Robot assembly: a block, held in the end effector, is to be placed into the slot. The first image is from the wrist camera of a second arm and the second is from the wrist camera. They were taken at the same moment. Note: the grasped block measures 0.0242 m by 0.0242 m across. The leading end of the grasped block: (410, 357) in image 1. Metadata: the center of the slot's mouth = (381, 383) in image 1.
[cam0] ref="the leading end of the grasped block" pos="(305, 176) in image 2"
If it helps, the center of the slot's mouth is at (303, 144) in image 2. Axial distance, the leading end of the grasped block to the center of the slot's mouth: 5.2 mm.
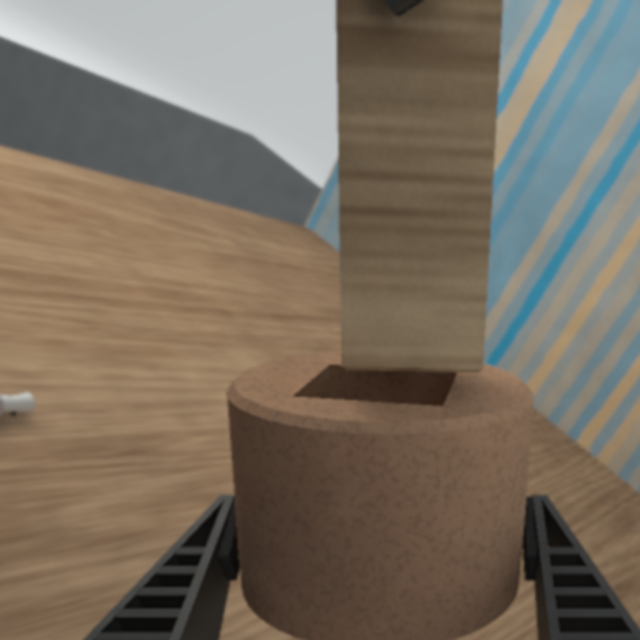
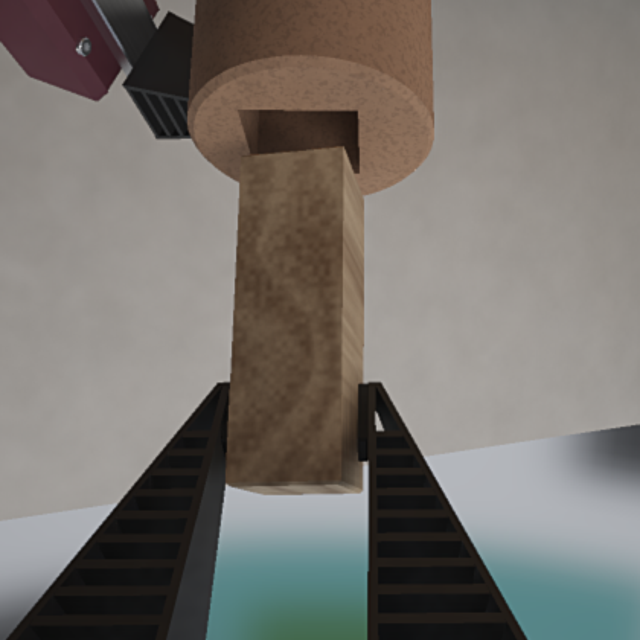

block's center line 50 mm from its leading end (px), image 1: (416, 49)
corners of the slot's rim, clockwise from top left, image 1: (291, 396), (329, 364), (457, 372), (443, 406)
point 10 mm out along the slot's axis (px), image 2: (302, 182)
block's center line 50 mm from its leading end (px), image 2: (301, 375)
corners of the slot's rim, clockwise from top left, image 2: (237, 109), (358, 110), (359, 173), (256, 173)
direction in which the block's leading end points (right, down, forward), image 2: [0.00, -0.97, 0.24]
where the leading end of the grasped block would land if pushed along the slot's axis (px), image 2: (306, 157)
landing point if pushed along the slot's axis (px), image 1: (410, 384)

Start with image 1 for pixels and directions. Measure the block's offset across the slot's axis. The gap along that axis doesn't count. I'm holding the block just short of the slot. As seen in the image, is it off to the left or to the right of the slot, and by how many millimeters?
To the right, 5.5 mm

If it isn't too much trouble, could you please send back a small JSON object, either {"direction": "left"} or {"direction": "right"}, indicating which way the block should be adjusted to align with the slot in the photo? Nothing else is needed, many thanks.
{"direction": "left"}

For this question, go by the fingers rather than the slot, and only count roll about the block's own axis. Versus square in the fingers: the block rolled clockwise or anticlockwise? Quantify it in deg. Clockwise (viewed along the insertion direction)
anticlockwise, 10 deg

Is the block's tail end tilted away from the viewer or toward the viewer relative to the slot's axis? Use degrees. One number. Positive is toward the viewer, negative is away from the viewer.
0

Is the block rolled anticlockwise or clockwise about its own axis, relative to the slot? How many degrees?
anticlockwise, 10 deg

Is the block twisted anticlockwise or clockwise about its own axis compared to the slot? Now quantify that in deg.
anticlockwise, 10 deg
